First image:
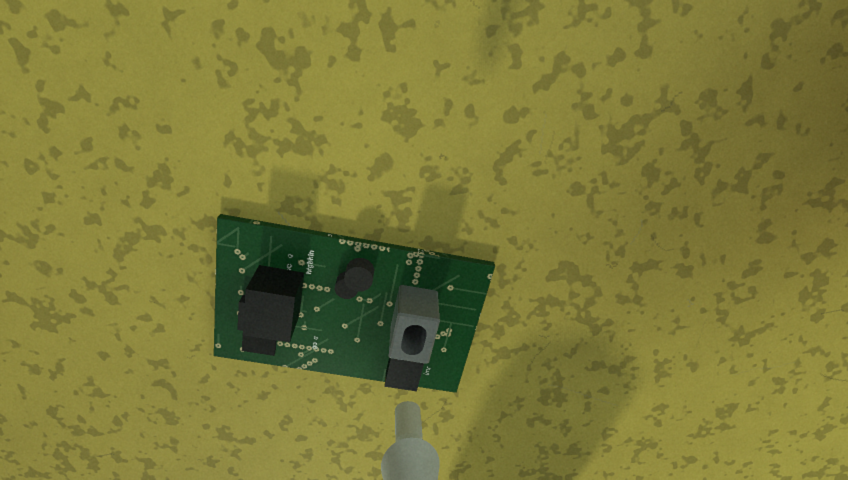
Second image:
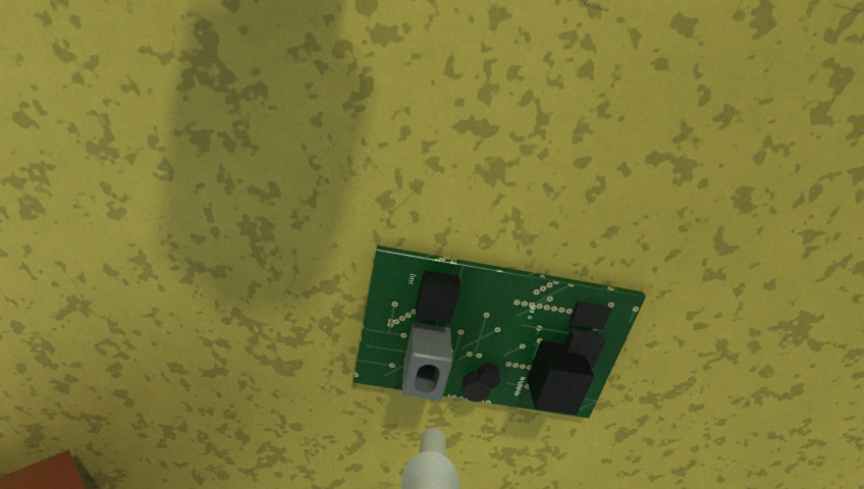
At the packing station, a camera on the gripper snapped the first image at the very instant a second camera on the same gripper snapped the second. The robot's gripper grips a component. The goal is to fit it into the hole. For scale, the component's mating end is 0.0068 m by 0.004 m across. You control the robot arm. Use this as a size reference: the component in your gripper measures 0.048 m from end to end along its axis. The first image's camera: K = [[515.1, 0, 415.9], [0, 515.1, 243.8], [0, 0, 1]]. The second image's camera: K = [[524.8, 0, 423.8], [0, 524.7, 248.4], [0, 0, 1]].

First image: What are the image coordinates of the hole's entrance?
(413, 340)
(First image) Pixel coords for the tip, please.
(407, 414)
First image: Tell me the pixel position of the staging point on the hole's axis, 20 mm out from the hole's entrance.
(413, 421)
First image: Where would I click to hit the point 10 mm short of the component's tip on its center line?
(410, 472)
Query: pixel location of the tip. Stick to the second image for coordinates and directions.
(433, 444)
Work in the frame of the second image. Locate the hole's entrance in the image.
(426, 378)
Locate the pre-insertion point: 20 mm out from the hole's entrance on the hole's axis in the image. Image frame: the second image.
(427, 466)
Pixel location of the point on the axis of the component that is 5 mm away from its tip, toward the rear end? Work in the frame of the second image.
(431, 467)
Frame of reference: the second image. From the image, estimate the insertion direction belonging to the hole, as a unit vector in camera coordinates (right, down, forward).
[0.00, -0.46, 0.89]
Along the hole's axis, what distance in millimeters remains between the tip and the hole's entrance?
17.1 mm
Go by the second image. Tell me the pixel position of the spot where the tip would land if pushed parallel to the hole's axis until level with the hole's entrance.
(431, 372)
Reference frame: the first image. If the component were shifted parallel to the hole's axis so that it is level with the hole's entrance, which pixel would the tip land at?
(408, 346)
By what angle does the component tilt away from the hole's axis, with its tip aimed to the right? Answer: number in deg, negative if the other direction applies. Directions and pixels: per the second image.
+3
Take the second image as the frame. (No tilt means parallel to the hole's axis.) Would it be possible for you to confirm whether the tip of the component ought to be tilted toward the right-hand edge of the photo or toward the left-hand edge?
It ought to be tilted toward the left-hand edge.
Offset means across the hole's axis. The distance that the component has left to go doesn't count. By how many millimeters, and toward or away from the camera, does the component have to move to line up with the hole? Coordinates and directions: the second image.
1.5 mm away from the camera.
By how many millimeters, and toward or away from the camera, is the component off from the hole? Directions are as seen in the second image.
1.5 mm toward the camera.
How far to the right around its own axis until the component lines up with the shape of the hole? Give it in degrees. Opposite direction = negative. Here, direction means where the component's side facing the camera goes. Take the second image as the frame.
+11
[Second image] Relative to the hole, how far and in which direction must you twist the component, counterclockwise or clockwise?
Twist it 11° clockwise.
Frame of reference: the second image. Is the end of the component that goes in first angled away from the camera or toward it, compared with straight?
away
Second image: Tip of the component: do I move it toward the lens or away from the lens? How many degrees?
Toward the lens, 7°
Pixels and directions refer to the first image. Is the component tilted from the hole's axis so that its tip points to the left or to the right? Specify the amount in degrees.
left, 4°
